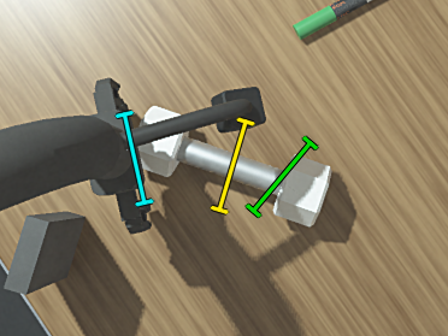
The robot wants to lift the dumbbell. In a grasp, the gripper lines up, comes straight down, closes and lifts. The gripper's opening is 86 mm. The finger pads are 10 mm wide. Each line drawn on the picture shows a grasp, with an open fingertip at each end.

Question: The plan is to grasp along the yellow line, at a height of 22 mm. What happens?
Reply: It's held firmly, and lifts cleanly.
